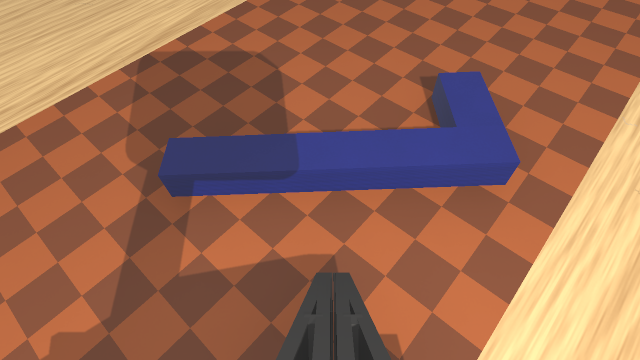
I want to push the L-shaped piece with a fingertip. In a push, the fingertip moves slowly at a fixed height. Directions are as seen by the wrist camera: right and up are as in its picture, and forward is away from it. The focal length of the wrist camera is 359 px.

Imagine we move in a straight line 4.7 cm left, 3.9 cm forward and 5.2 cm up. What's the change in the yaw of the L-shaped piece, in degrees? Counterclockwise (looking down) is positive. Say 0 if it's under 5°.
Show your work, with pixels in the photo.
The push goes from (333, 294) to (218, 142).
In the photo, it goes mostly up.
The center of mass is at (364, 150).
The push's line passes left of the center of mass.
Pushing up, left of the center of mass, turns it clockwise.
Answer: -16
